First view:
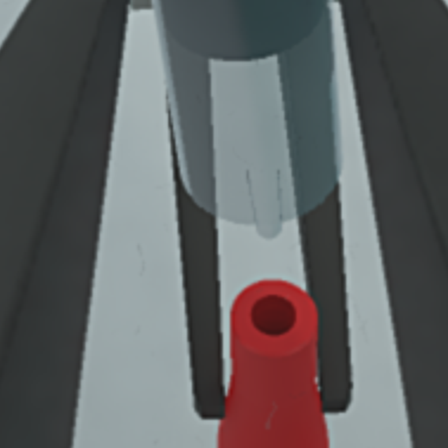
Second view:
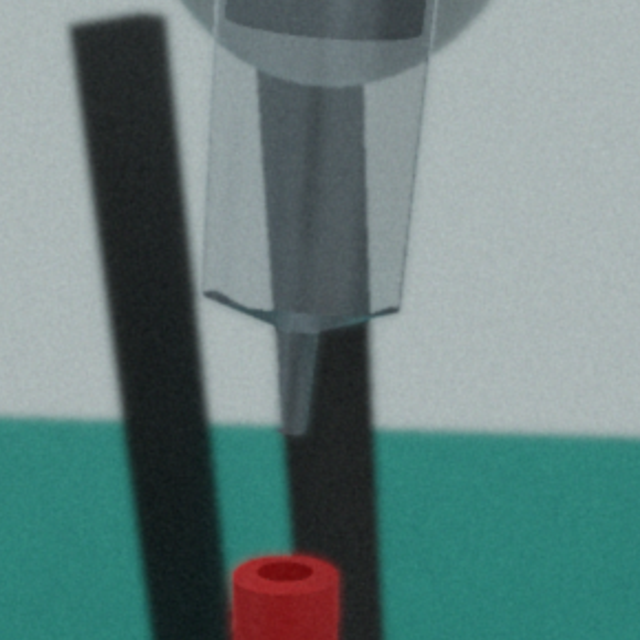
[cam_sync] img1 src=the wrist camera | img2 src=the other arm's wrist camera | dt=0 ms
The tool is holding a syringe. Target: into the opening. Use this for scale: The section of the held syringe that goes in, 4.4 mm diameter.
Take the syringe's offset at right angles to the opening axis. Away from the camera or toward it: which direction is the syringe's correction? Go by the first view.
Toward the camera.

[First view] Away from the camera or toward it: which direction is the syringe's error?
Away from the camera.

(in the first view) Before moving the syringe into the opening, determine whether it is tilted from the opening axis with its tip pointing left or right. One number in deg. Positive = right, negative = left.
5

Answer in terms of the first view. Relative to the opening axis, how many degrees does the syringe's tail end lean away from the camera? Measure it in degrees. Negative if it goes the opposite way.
-1
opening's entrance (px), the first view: [273, 315]
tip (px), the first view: [269, 228]
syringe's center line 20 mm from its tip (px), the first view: [257, 126]
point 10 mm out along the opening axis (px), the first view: [273, 269]
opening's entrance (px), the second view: [285, 571]
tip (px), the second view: [289, 431]
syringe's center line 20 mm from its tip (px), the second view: [305, 246]
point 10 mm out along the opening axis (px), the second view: [285, 490]
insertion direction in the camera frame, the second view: [0.00, 0.93, 0.36]
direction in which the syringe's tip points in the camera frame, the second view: [-0.08, 0.94, 0.34]
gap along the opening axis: 17.2 mm
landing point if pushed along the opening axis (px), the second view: [289, 574]
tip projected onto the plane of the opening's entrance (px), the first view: [269, 308]

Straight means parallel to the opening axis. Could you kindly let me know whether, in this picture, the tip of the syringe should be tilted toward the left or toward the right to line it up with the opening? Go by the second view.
The tip should be tilted toward the right.
